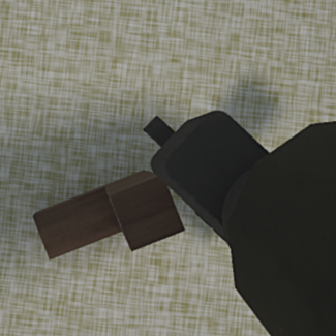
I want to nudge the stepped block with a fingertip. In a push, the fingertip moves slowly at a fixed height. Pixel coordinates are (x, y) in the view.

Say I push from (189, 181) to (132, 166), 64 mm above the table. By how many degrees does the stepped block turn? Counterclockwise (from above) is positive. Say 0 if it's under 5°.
27
